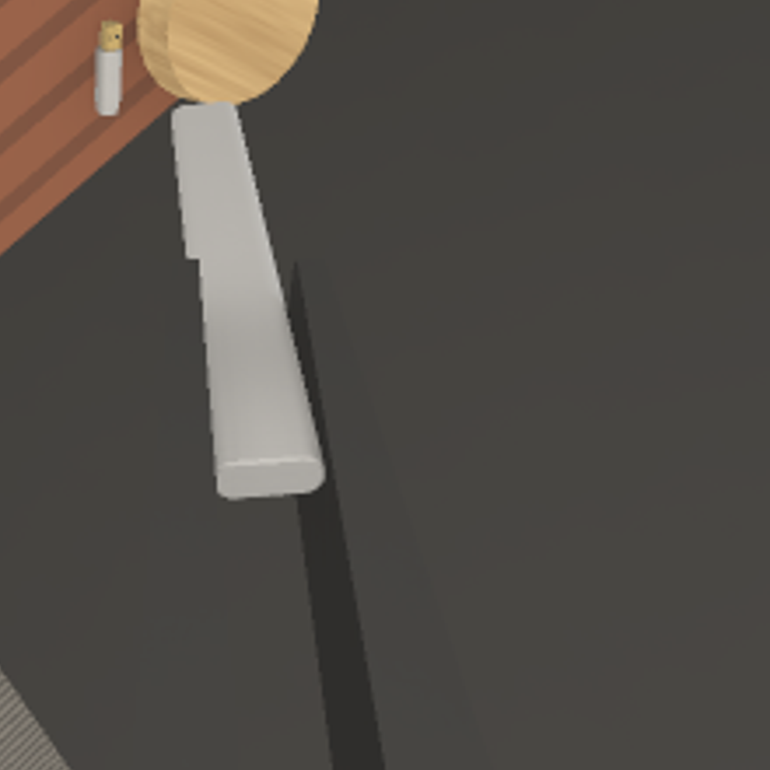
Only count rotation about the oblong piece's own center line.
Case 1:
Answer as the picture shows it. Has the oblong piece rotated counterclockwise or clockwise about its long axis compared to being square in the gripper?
counterclockwise
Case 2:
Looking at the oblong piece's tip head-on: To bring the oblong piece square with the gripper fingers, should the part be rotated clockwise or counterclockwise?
counterclockwise
